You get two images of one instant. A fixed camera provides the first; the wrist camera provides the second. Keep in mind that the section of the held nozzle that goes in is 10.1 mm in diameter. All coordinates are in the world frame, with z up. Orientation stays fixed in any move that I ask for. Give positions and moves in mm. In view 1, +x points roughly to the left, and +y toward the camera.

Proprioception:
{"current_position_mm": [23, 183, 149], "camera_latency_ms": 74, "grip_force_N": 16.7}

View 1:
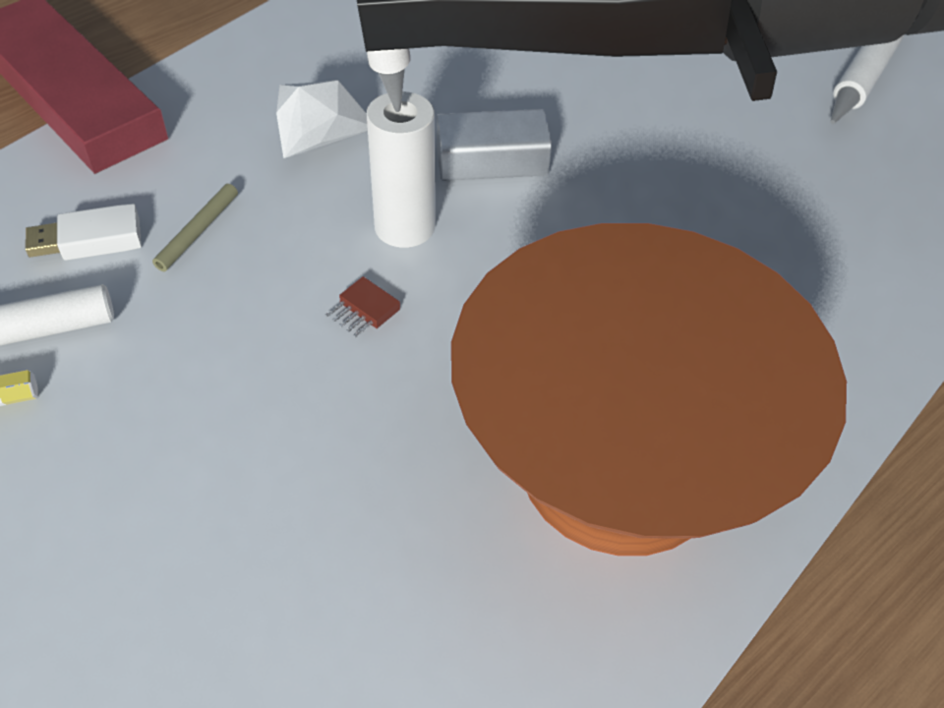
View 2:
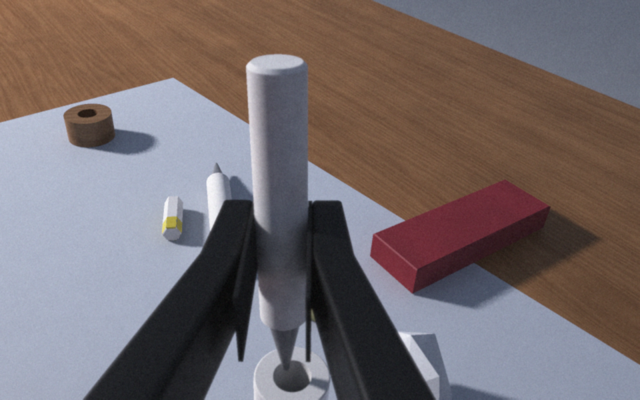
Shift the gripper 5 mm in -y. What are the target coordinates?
[23, 178, 149]

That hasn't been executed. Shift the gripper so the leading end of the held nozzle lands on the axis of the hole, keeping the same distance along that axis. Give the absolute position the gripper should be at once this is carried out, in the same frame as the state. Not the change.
[22, 181, 149]
